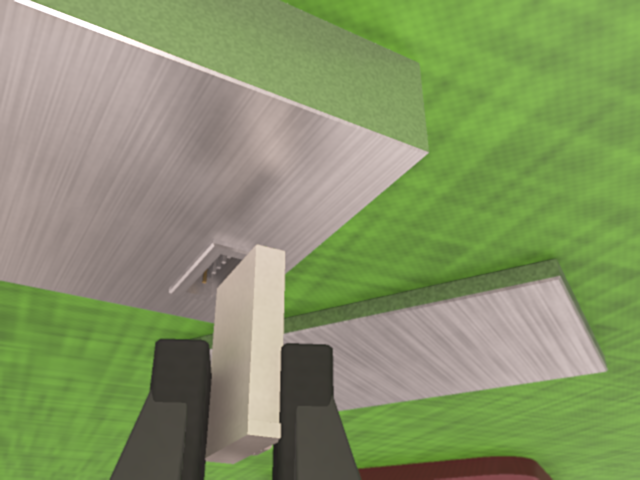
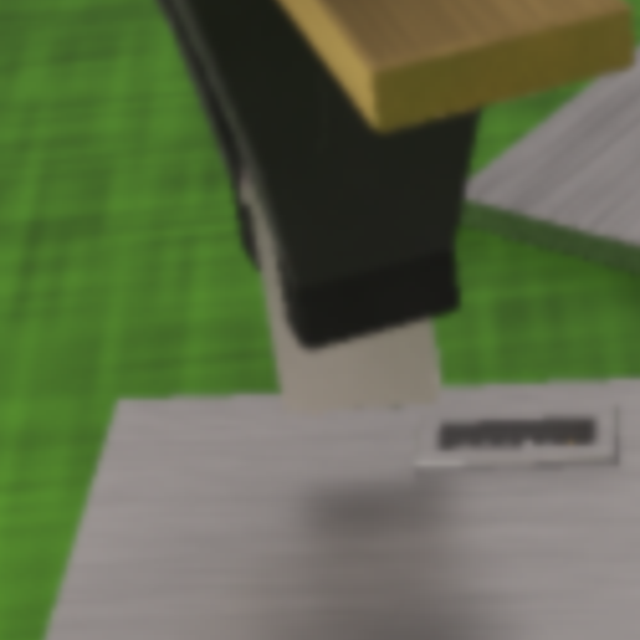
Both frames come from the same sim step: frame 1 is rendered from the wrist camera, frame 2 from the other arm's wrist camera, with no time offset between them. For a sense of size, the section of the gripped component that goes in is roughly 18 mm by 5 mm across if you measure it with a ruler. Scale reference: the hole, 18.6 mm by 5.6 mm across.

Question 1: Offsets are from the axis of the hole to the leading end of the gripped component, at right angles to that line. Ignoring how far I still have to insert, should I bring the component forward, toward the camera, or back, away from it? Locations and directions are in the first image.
I should bring it back.
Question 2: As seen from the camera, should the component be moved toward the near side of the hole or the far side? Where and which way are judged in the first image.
far
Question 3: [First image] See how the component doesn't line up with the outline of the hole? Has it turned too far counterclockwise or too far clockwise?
counterclockwise
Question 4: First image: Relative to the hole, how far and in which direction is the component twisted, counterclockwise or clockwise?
It's twisted 2.6° counterclockwise.
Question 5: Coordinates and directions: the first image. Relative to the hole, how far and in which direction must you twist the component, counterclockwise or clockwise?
Twist it 2.6° clockwise.
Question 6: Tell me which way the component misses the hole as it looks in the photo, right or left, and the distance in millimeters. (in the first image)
Right, 6 millimeters
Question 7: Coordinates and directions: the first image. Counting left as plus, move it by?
6 mm
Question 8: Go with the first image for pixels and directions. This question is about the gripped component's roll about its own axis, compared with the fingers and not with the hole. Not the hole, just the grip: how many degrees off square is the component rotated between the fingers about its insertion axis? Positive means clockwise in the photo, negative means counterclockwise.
20.9°
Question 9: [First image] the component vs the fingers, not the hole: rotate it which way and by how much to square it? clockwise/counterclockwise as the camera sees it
counterclockwise, 20.9°
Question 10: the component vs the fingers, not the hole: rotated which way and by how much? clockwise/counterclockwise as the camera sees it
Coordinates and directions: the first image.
clockwise, 20.9°
